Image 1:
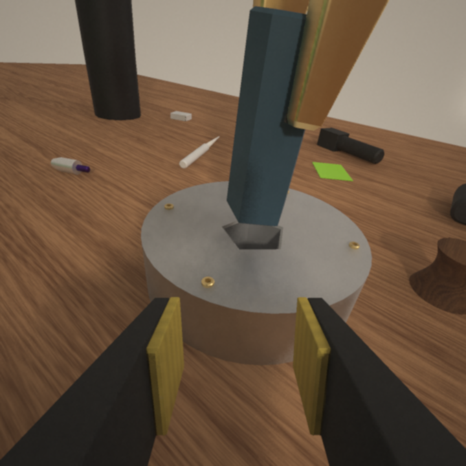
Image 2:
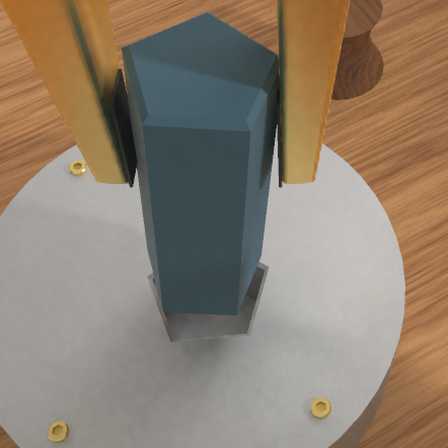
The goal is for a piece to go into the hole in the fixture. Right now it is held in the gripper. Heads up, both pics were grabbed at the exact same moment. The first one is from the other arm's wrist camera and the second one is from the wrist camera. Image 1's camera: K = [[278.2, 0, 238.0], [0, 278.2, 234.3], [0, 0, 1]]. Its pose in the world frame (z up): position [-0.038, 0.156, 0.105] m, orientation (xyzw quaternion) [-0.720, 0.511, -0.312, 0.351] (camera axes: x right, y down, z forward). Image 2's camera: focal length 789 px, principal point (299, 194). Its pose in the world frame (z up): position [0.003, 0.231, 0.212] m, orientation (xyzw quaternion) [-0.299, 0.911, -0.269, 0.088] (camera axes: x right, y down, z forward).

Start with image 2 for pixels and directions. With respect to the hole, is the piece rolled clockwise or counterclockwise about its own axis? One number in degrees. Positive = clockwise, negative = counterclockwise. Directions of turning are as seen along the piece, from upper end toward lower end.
+5
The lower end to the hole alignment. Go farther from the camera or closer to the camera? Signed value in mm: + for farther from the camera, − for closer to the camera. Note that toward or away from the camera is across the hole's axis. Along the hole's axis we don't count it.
+1.1
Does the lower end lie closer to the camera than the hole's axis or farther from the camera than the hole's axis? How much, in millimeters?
1.1 mm closer
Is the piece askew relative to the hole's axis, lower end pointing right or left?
left
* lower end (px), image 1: (255, 211)
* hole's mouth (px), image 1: (254, 232)
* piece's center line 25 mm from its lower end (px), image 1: (266, 160)
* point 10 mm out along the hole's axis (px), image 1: (257, 214)
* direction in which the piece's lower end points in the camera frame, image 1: [-0.13, 0.77, 0.63]
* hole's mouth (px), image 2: (208, 289)
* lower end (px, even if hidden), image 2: (203, 271)
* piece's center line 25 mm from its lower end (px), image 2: (203, 217)
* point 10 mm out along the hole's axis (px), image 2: (204, 271)
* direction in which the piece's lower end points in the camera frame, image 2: [-0.10, 0.55, 0.83]
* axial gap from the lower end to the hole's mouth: 12.1 mm
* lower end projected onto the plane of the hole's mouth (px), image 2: (208, 293)
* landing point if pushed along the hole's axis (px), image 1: (252, 232)
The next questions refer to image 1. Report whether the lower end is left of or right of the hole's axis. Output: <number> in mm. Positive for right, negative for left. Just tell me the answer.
-1.0
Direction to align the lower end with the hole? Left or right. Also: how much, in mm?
1.0 mm right
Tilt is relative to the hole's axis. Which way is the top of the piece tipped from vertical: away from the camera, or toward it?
toward
